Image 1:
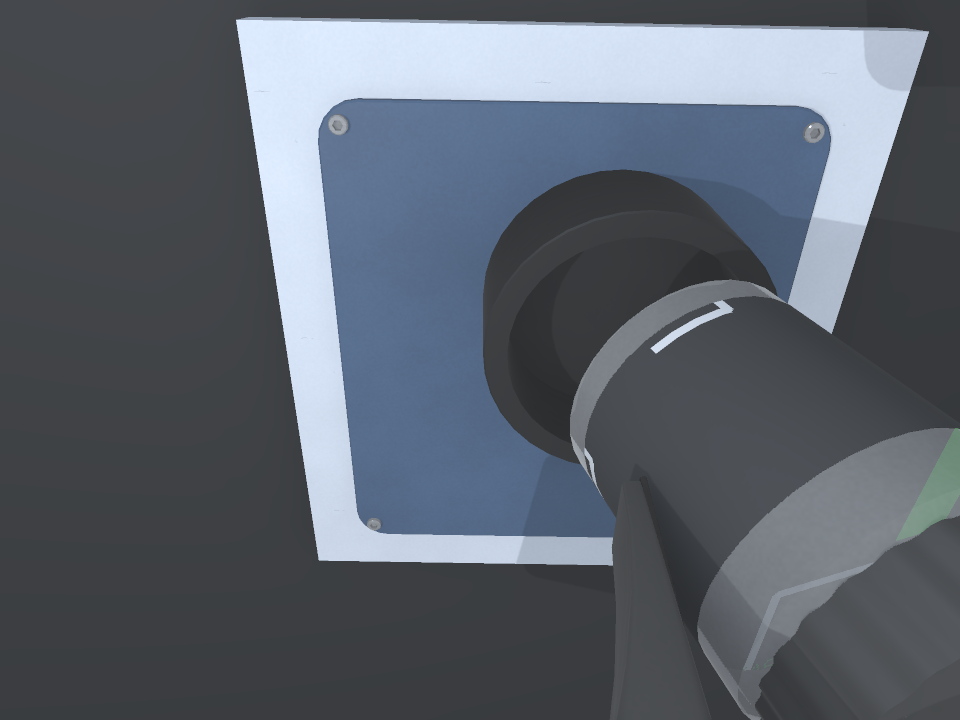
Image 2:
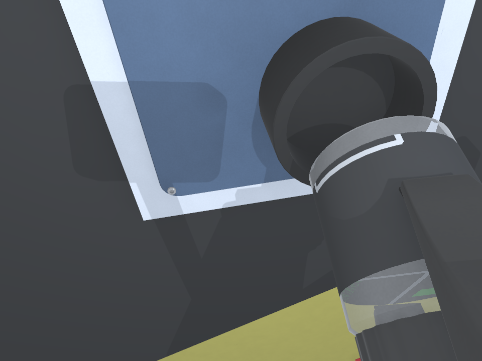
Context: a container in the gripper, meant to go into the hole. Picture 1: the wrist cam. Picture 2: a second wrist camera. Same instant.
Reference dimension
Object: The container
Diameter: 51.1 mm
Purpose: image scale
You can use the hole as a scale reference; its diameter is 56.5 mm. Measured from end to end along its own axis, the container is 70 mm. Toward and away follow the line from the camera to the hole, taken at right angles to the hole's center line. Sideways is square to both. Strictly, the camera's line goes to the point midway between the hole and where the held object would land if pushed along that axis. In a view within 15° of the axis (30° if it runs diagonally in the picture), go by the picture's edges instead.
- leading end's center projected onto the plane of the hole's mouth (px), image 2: (357, 138)

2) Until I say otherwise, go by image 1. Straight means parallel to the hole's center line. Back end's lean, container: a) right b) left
a
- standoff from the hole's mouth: 16.7 mm
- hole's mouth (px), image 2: (354, 124)
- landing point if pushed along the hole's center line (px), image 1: (661, 347)
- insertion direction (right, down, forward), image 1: [0.01, -0.51, 0.86]
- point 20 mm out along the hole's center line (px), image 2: (377, 150)
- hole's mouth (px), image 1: (630, 354)
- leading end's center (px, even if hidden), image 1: (680, 387)
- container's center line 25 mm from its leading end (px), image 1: (757, 468)

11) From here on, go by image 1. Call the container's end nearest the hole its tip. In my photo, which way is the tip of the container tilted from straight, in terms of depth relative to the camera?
Toward the camera

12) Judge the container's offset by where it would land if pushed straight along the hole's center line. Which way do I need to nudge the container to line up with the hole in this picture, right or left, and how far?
Left, 6.9 mm
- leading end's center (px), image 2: (375, 160)
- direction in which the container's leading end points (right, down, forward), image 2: [-0.10, -0.83, 0.56]
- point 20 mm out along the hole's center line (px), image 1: (649, 404)
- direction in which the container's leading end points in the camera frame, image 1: [-0.31, -0.53, 0.79]
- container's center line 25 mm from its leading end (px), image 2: (399, 219)

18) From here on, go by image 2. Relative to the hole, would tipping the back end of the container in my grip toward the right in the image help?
Yes

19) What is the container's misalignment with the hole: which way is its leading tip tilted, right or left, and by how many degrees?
Right, 14 degrees
